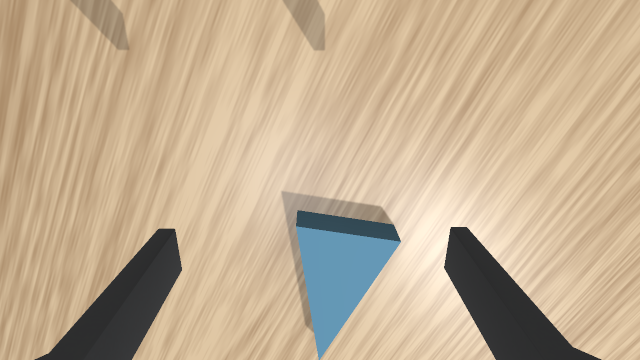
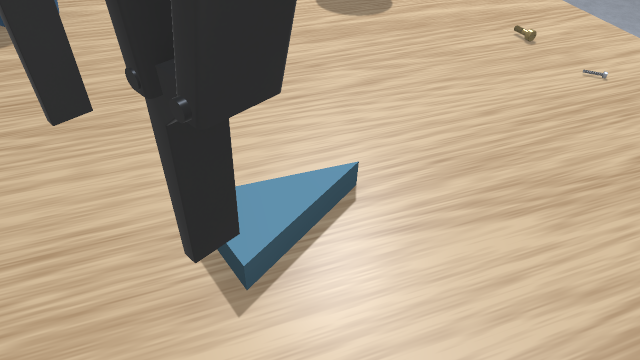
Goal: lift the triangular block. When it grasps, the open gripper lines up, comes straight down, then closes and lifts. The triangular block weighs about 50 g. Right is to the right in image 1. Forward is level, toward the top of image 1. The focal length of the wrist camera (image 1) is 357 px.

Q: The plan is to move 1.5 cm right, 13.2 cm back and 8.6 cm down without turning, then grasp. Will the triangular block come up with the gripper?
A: Yes.

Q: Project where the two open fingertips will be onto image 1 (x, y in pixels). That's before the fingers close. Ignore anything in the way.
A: (274, 344) and (399, 343)

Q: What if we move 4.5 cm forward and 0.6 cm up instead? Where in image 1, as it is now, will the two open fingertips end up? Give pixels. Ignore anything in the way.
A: (143, 112) and (479, 112)
